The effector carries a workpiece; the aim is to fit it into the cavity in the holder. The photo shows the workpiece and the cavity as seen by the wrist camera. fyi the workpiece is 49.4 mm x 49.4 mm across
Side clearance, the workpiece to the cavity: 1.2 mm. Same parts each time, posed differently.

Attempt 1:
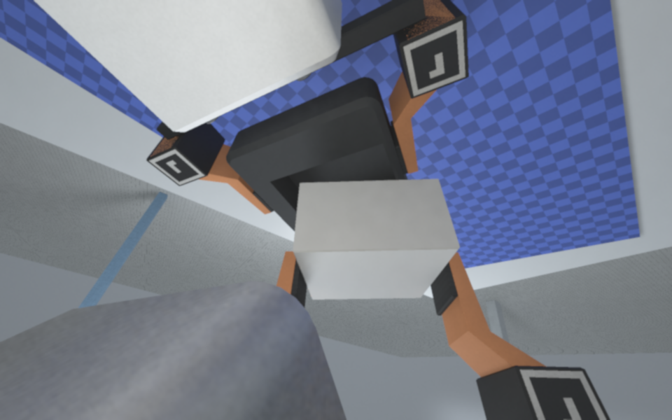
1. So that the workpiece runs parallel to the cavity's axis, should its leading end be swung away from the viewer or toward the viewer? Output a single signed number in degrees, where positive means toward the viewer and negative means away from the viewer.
-5

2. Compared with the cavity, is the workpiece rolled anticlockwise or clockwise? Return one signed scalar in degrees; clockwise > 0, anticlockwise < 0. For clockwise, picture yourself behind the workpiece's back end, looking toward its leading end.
22

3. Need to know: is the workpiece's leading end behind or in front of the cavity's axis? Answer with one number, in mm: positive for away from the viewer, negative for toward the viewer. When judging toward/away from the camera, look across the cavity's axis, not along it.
-3.8
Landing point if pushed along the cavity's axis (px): (363, 196)

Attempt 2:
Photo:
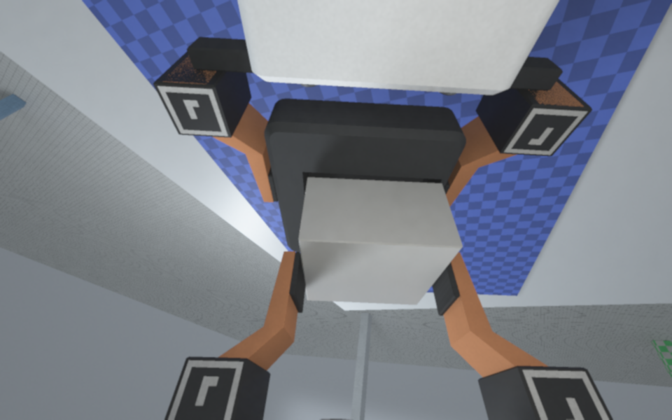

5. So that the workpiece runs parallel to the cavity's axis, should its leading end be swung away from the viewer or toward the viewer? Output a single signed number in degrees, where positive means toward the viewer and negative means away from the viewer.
0

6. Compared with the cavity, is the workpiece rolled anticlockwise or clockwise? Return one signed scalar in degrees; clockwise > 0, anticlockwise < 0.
0

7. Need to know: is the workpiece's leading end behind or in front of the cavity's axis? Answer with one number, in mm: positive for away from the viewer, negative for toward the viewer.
-0.6
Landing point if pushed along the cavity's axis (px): (366, 217)

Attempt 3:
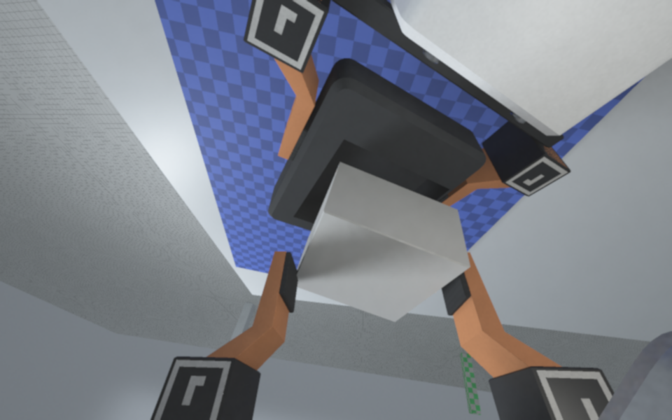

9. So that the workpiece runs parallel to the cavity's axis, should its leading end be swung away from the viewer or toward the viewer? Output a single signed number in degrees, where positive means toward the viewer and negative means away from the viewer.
9

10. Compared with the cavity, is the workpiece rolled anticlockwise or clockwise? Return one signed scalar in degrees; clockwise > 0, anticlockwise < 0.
-10

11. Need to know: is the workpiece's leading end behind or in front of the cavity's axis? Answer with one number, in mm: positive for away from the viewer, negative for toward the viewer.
3.9
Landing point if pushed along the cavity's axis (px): (372, 209)

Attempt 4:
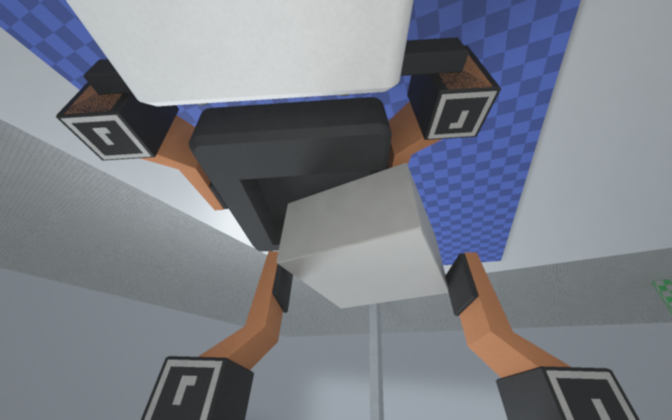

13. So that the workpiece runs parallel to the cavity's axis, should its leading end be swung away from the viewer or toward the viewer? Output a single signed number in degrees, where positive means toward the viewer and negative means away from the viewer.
4

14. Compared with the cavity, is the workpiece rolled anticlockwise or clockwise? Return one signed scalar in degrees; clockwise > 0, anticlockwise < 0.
-25
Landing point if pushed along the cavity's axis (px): (365, 211)

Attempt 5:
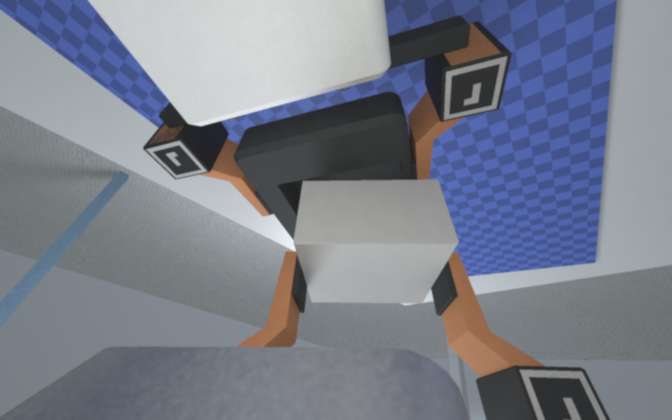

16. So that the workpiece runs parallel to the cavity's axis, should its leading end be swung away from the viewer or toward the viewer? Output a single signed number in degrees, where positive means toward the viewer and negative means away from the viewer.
0

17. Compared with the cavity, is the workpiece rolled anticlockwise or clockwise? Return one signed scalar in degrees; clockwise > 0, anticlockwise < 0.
14

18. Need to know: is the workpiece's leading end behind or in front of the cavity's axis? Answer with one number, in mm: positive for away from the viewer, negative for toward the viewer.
-3.8
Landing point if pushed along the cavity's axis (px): (365, 207)

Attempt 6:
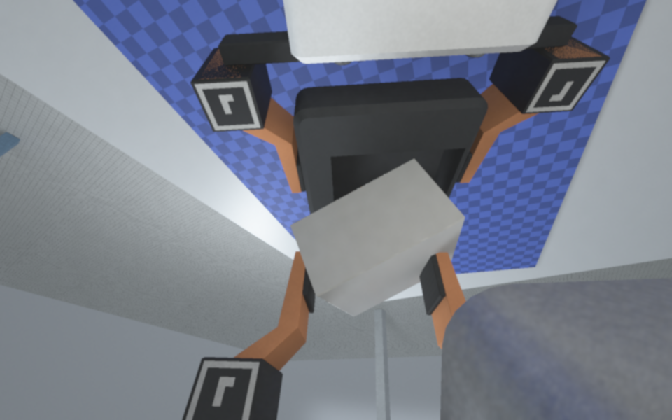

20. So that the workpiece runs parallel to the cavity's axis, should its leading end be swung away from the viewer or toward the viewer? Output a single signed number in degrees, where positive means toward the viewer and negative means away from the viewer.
-9

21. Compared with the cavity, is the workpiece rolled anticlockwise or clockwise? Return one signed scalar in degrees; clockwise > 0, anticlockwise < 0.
-16
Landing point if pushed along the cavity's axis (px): (361, 201)

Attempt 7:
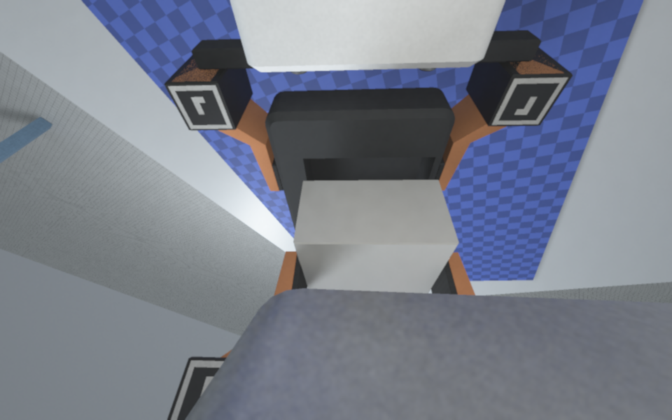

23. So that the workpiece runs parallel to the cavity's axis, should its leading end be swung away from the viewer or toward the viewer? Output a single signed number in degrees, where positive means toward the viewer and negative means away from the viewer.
0

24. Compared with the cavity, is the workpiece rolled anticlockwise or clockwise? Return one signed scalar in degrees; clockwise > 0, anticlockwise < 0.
0

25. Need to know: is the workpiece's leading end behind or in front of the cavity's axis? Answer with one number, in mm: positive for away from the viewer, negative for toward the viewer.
0.0
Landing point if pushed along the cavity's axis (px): (365, 201)
